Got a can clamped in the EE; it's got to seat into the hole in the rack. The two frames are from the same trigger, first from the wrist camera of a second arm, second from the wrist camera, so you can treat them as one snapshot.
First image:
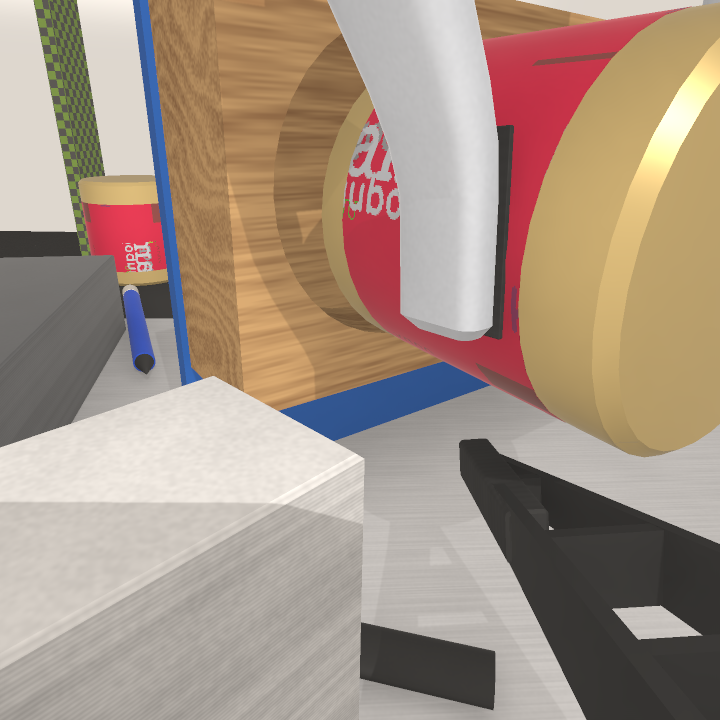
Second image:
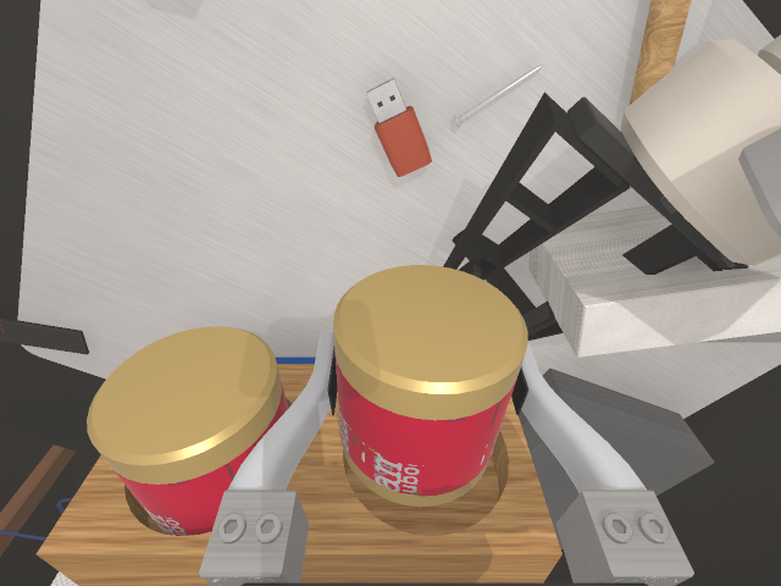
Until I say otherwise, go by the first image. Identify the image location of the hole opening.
(409, 188)

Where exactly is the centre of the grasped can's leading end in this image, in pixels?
(435, 204)

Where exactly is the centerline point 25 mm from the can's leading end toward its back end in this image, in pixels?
(524, 220)

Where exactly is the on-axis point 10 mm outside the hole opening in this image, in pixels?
(440, 193)

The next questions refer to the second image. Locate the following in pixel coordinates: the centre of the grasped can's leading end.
(415, 432)

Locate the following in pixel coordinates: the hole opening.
(424, 446)

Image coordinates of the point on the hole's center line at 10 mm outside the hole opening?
(426, 431)

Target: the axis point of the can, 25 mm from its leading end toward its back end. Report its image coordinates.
(420, 392)

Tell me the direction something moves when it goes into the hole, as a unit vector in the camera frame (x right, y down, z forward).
[0.00, 0.81, 0.59]

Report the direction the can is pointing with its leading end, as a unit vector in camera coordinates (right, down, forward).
[-0.03, 0.81, 0.59]

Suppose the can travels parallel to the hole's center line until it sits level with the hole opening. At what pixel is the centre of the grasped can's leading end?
(414, 439)

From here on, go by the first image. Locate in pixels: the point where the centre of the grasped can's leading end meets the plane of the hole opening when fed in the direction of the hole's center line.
(421, 202)

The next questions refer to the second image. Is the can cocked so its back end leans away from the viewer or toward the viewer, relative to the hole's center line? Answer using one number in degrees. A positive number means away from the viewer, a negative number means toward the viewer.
0

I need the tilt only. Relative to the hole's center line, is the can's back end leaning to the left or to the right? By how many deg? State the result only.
Right, 2°

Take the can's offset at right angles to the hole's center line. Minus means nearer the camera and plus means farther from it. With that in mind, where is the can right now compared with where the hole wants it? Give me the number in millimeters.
+2.6 mm

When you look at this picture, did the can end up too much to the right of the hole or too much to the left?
left

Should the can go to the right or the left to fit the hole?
It should go to the right.

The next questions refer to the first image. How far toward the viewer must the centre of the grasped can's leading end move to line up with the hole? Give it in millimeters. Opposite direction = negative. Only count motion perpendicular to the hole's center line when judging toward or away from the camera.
4.3

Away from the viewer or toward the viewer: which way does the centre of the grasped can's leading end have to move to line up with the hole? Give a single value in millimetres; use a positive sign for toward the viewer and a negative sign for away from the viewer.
4.3
